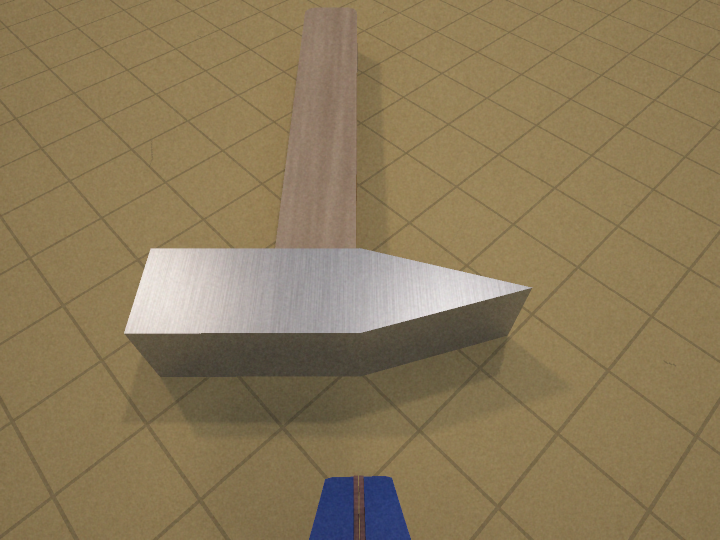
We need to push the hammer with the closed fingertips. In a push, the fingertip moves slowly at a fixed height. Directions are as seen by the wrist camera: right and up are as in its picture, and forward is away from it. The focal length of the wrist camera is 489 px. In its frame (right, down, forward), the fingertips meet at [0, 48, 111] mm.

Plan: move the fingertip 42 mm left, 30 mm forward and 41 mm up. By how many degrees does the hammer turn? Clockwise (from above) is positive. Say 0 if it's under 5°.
17

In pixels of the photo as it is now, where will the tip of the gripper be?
[212, 293]

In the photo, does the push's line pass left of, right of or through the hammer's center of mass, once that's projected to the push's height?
Left of it

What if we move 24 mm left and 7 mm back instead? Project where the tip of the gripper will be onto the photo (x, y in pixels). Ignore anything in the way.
[247, 497]
